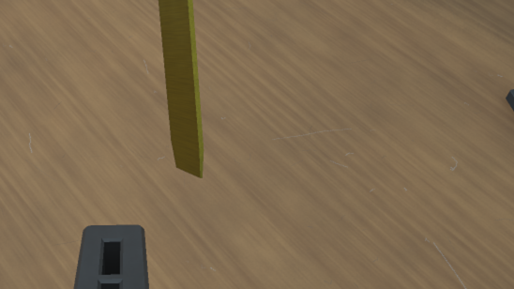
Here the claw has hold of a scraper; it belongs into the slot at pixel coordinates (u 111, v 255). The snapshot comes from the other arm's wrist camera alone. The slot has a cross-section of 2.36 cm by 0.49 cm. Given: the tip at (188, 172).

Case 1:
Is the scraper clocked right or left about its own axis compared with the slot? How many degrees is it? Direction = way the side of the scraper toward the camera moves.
18.7° right

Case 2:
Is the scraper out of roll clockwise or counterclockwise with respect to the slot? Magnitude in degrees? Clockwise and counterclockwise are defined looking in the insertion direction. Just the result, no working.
18.7° counterclockwise

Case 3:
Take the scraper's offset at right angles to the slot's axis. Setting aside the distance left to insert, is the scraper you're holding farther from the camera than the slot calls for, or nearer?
Farther

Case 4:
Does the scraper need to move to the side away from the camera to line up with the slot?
No

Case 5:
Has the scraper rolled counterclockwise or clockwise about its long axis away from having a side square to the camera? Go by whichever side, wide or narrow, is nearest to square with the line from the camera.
counterclockwise

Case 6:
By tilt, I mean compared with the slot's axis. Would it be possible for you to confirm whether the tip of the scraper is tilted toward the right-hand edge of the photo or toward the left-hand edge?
It is tilted toward the right-hand edge.

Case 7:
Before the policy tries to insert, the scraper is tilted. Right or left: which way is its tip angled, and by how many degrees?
Right, 5.7 degrees

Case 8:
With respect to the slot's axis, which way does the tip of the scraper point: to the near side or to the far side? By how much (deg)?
3.2° to the near side

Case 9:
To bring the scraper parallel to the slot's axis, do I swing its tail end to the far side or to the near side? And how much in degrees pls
3.2° to the near side
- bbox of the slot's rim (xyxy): [101, 239, 120, 273]
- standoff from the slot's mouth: 20.0 mm
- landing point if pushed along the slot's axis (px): (187, 236)
